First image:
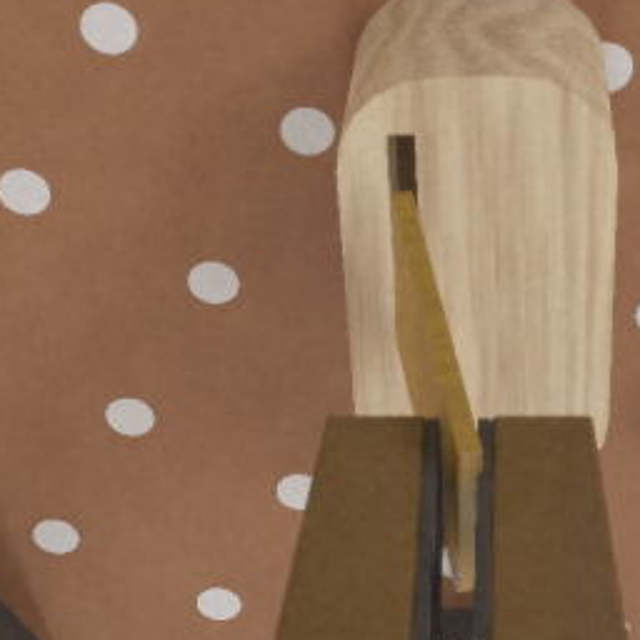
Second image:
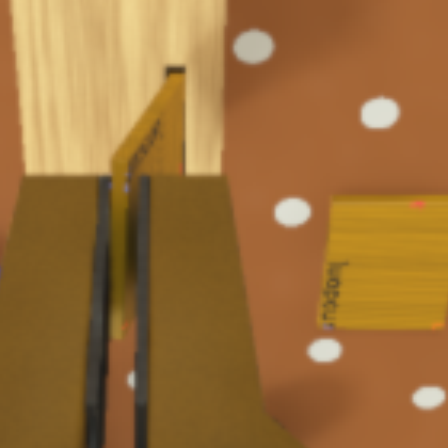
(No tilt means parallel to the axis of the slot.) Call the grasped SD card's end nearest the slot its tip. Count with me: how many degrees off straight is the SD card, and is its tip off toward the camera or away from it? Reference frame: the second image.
16 degrees, away from the camera.
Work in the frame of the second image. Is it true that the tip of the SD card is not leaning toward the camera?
Yes
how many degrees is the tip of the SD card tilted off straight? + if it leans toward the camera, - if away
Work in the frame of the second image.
-16°
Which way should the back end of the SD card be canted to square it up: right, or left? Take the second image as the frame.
It should be canted right.
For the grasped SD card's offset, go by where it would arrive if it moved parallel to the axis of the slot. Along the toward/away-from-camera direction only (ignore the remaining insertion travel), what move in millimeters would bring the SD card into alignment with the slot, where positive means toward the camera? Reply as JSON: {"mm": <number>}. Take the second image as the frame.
{"mm": -1.0}
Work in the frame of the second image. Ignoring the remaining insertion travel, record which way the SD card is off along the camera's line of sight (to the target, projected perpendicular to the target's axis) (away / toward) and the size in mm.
Toward, 1.0 mm
